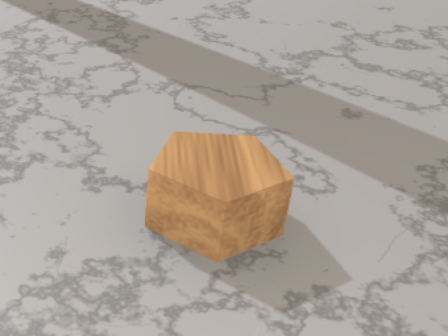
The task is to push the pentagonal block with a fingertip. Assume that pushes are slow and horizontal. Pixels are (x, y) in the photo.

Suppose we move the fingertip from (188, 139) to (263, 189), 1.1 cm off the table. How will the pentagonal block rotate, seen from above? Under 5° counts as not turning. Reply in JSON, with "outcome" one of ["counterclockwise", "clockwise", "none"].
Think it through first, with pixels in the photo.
In the photo, it goes mostly right.
The center of mass is at (215, 190). Projected to the push's height, it's at (214, 198).
The push's line passes above the center of mass.
Pushing right, above the center of mass, turns it clockwise.
Answer: {"outcome": "clockwise"}
